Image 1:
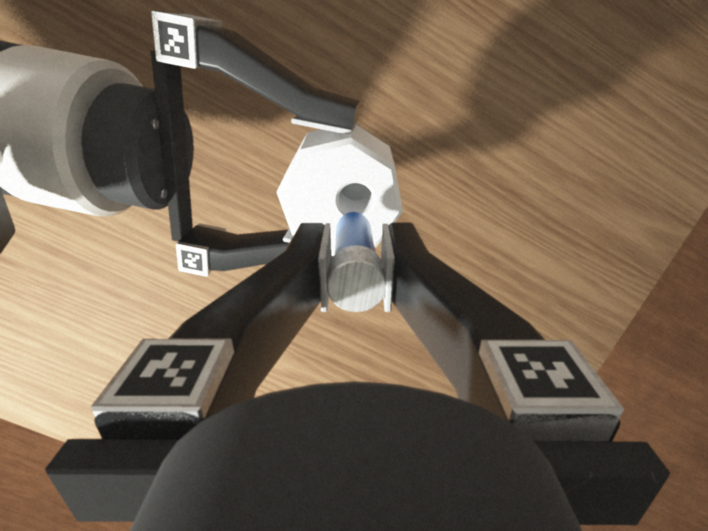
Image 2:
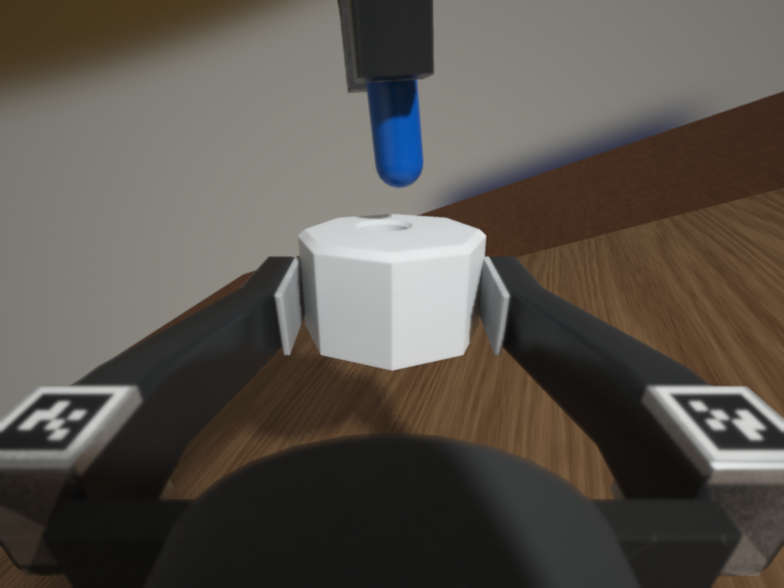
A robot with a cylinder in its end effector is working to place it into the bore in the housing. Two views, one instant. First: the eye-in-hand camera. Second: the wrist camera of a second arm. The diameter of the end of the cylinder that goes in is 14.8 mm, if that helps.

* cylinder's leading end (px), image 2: [401, 187]
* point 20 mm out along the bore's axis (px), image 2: [383, 160]
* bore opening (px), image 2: [383, 225]
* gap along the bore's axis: 12.0 mm
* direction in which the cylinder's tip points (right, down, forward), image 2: [0.10, 0.93, 0.34]
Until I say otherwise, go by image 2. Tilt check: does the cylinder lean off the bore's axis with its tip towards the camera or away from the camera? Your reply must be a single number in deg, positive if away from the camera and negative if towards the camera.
-1
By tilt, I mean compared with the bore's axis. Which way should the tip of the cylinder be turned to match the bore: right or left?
Left
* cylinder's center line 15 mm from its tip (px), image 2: [396, 136]
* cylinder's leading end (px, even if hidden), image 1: [353, 223]
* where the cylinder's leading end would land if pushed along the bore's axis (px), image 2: [401, 225]
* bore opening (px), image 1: [355, 200]
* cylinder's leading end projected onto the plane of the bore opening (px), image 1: [353, 211]
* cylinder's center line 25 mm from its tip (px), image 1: [354, 247]
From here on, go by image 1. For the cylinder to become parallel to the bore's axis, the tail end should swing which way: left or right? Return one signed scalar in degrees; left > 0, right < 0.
2
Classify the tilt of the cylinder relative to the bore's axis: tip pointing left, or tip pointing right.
left
